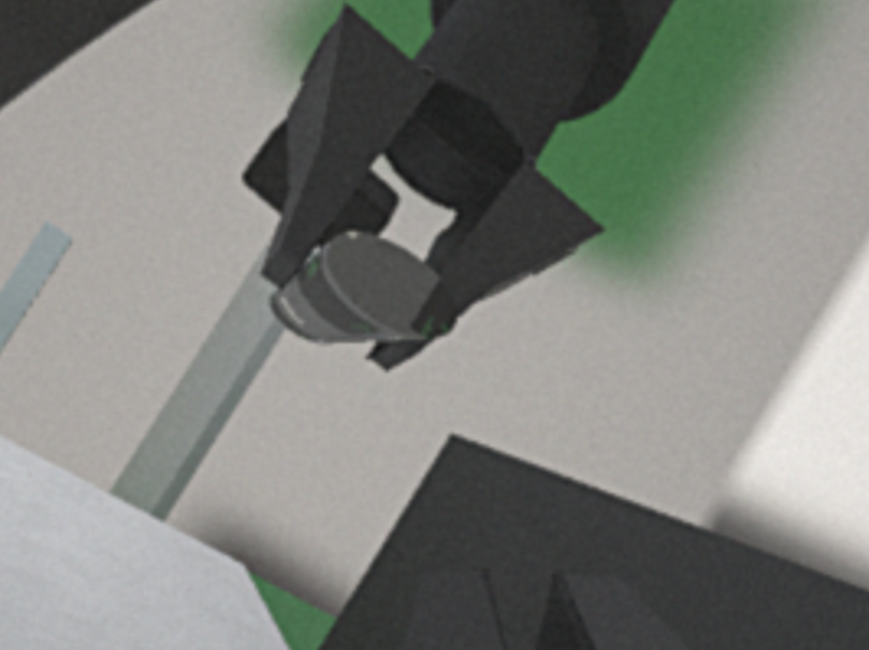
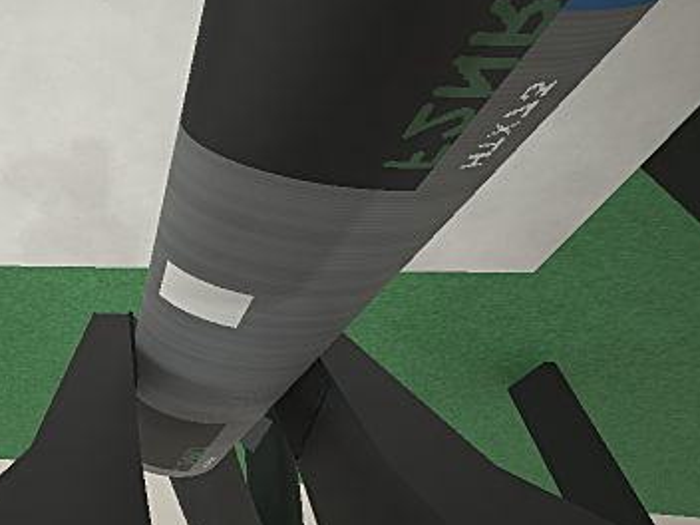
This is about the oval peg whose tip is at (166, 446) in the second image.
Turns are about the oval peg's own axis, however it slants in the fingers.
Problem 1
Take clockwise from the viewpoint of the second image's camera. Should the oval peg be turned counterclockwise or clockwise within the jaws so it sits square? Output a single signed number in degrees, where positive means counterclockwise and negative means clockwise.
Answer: 4

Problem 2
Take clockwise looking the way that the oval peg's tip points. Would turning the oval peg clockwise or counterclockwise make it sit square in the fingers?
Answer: Counterclockwise

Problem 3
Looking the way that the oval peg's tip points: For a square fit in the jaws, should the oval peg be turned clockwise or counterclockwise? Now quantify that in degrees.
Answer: 4 deg counterclockwise
